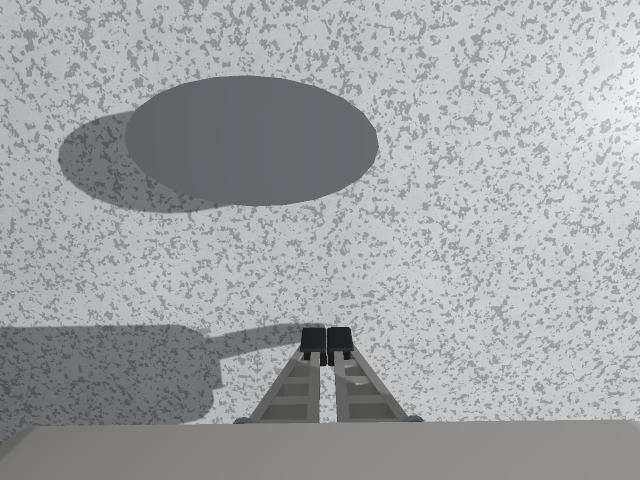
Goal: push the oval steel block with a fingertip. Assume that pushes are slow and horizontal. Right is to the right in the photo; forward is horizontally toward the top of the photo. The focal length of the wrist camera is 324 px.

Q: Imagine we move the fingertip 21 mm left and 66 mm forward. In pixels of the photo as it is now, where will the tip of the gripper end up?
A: [269, 167]

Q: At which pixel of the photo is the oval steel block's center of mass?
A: [259, 145]

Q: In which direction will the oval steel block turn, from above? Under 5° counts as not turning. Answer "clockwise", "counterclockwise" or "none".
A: none
